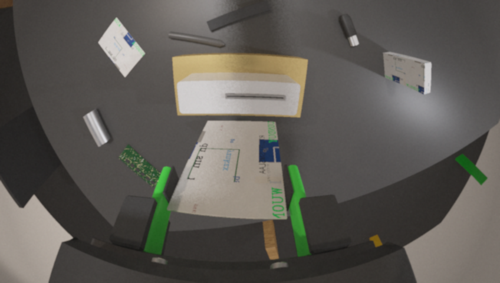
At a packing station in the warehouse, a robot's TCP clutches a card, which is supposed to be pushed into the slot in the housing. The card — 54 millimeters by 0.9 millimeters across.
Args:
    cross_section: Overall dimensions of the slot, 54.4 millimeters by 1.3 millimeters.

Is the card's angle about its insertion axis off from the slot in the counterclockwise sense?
Yes.
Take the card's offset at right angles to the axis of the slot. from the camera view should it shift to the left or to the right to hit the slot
to the right
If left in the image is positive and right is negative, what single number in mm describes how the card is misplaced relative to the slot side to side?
+14 mm
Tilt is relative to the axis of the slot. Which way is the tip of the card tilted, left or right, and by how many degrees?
Right, 5 degrees
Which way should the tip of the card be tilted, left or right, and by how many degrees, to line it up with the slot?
Left, 5 degrees
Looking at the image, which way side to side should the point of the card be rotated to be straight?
Left
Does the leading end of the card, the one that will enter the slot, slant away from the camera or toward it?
toward
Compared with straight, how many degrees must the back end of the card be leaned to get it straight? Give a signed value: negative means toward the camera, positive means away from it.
-3°
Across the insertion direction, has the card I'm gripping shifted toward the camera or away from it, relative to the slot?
It has shifted away from the camera.
